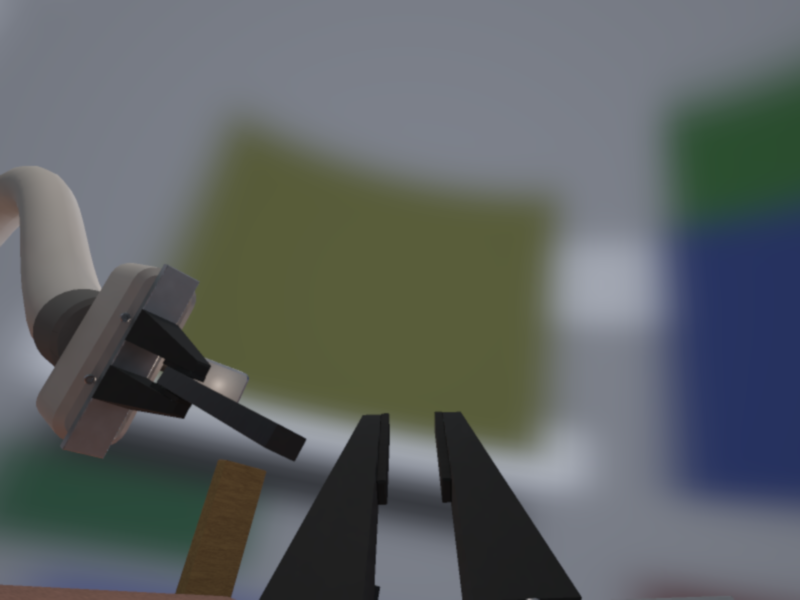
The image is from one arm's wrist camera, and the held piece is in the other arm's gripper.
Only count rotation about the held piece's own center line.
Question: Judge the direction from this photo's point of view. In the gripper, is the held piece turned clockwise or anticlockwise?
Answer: Clockwise
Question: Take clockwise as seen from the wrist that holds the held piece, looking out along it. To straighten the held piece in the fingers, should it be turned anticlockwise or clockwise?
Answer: Clockwise
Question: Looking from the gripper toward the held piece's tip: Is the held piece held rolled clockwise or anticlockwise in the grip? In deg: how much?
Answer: Anticlockwise, 6 deg
